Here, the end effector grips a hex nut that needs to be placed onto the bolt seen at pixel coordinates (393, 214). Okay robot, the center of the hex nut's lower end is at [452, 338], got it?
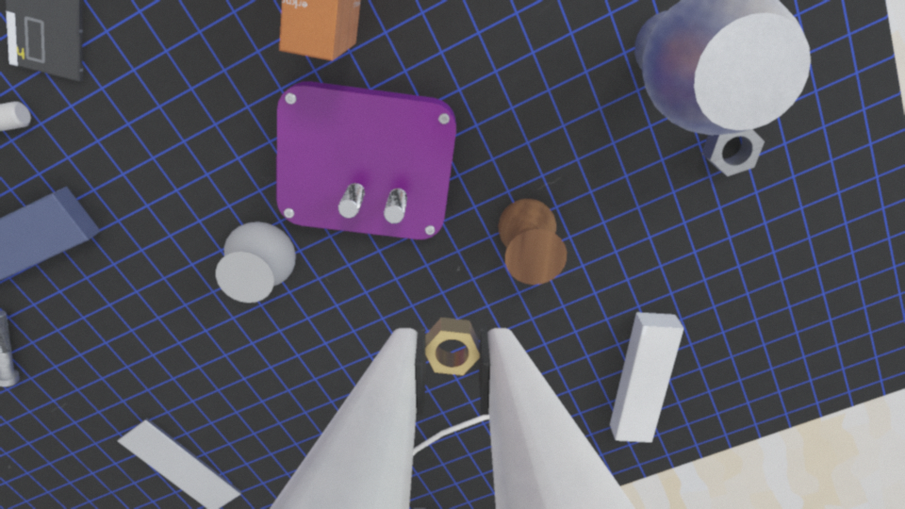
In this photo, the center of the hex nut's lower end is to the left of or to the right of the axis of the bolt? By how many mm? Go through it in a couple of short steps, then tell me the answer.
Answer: Leading end at [452, 338], bolt at [393, 214]
Gap along the axis ≈ 85.6 mm
Pushed straight on, it lands at [452, 218]
Its miss has a component of 58.3 px right
Scale that way ≈ 2.52 px/mm
Offset = 58.3 / 2.52 = 23.1 mm
Answer: Right, 23.1 mm
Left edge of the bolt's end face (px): [384, 213]
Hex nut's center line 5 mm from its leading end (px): [452, 349]
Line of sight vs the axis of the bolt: 22 degrees
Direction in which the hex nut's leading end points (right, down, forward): [0.00, -0.43, 0.90]
